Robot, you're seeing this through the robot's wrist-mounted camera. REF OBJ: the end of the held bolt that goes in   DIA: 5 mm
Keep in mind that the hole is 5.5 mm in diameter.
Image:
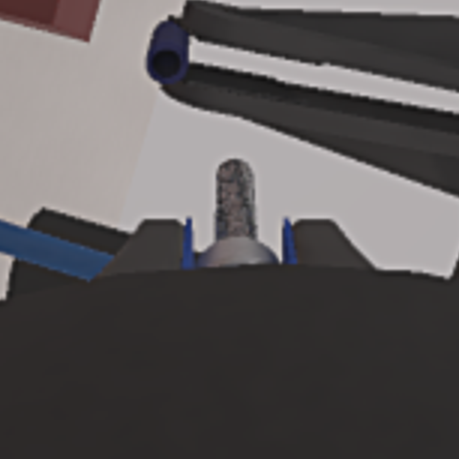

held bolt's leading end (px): (234, 174)
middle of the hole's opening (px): (166, 63)
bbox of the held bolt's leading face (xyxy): [216, 157, 252, 191]

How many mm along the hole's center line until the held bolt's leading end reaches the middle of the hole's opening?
Can't tell exactly when looking along the axis: roughly 46 to 65 mm. A side view would settle it.
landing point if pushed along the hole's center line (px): (225, 80)

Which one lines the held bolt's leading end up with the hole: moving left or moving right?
left

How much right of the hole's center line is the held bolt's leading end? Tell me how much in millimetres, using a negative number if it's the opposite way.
11.0

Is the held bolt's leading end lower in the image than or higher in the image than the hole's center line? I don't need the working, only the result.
lower
